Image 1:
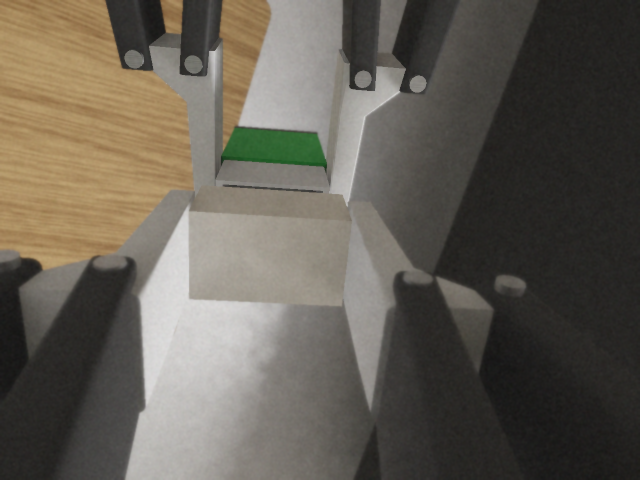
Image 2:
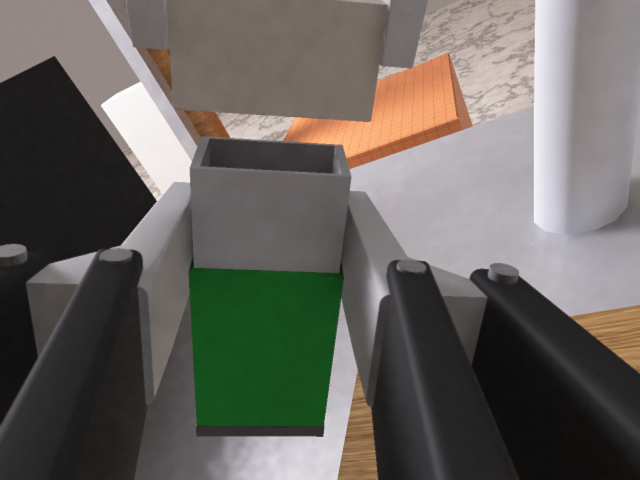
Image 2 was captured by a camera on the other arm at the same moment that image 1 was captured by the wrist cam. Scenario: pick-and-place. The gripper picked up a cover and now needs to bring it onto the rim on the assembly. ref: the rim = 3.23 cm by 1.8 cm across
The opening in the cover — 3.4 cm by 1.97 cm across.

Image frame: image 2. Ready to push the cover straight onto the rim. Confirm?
Yes. It's lined up and straight, so push it straight on.
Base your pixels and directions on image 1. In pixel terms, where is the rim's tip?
[271, 213]
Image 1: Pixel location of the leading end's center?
[270, 229]
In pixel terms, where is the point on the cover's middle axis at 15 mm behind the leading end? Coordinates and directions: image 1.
[269, 251]
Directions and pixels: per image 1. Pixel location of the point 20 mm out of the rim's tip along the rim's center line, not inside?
[270, 240]
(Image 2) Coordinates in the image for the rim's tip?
[272, 155]
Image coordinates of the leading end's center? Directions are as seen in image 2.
[274, 99]
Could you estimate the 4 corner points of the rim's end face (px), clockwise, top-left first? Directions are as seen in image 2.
[201, 136], [342, 144], [351, 176], [189, 167]
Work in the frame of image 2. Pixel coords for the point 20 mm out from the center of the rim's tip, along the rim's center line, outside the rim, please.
[276, 59]
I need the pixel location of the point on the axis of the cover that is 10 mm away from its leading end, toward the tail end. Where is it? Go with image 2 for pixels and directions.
[276, 47]
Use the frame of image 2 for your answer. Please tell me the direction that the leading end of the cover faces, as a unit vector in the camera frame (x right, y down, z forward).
[-0.09, 0.85, 0.51]
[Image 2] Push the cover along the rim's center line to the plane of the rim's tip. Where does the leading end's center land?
[272, 155]
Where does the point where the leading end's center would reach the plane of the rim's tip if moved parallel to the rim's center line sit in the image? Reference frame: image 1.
[271, 213]
